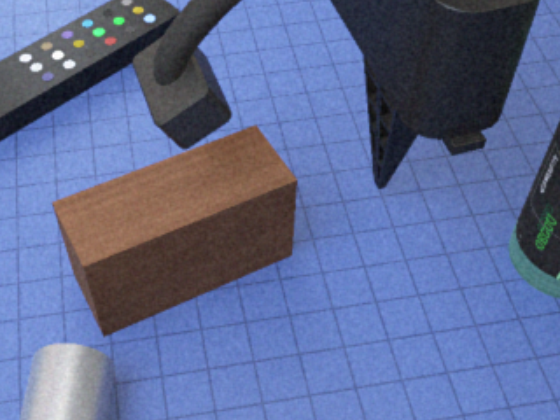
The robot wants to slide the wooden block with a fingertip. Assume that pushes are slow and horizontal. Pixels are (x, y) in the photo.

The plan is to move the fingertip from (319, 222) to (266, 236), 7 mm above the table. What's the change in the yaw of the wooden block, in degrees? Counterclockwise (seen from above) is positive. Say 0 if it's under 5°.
0
